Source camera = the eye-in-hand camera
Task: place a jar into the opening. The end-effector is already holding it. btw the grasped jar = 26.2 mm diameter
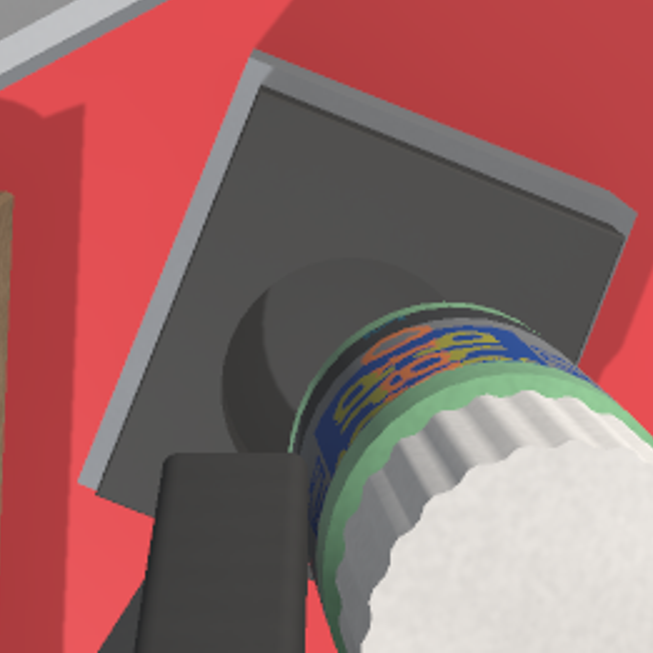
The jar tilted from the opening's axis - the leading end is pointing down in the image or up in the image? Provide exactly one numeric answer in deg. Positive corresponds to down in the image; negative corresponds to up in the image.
+0.8
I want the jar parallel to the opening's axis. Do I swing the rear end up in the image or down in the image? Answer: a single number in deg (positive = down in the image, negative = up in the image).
+0.8
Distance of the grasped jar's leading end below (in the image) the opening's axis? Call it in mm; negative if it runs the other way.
-6.6
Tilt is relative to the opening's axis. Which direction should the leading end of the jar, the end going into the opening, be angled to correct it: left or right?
right
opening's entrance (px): [350, 387]
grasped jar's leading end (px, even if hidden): [438, 452]
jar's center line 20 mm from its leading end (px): [490, 532]
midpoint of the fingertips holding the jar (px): [490, 501]
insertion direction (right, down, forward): [-0.04, 0.03, 1.00]
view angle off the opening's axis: 15.0 degrees
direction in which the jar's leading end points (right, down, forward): [-0.14, 0.05, 0.99]
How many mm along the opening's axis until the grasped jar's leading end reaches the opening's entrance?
Hard to tell from nearly end-on: about 34 to 54 mm. A look from the side would settle it.
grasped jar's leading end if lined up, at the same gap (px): [365, 532]
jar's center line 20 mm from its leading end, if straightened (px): [461, 537]
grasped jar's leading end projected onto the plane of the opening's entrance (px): [405, 328]
